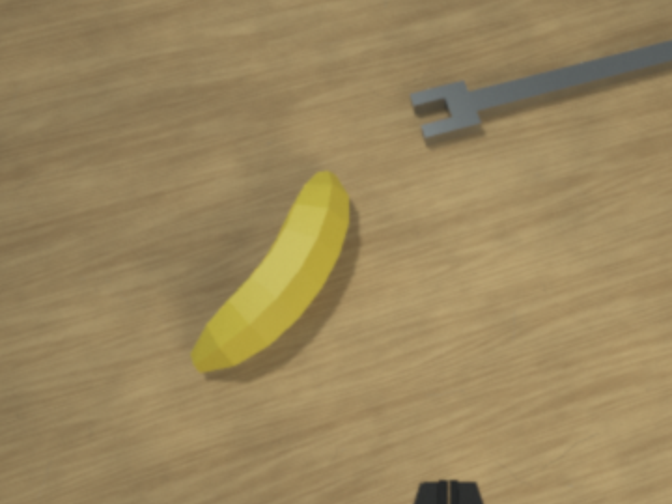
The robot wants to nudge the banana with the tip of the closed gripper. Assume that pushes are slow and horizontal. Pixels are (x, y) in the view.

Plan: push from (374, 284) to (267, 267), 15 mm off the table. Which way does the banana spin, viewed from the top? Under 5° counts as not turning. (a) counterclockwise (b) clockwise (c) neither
c
